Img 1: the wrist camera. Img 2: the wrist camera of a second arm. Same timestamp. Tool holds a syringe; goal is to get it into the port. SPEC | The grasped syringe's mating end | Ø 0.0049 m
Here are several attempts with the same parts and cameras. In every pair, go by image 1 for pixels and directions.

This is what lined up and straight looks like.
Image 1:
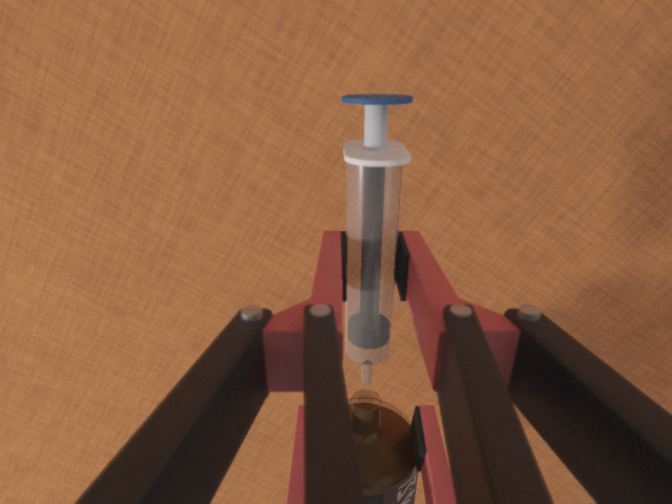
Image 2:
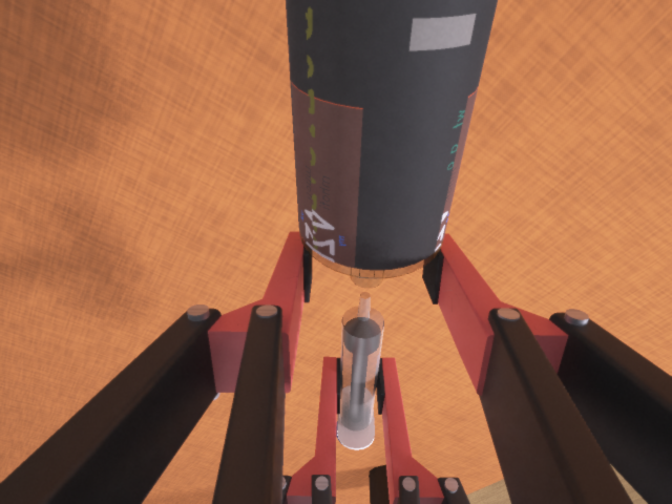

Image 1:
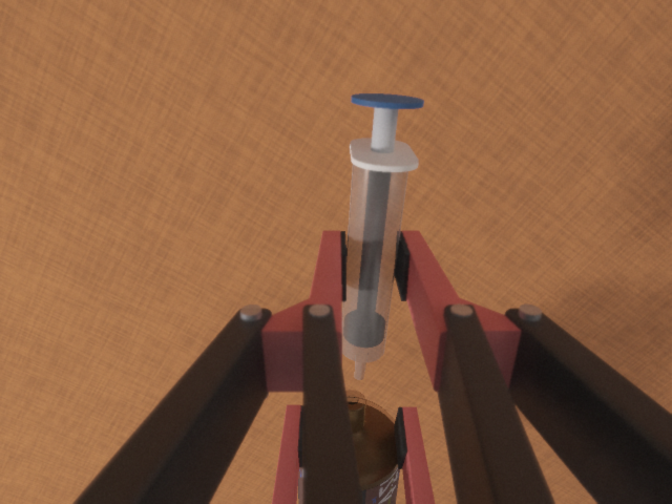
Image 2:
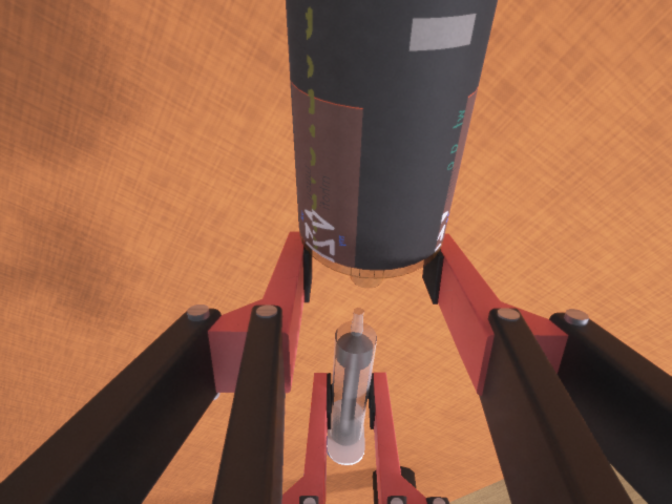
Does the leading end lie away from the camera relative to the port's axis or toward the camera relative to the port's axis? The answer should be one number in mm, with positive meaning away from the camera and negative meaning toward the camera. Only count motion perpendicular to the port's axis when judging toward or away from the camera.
-3
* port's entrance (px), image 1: (351,399)
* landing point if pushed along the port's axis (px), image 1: (357,404)
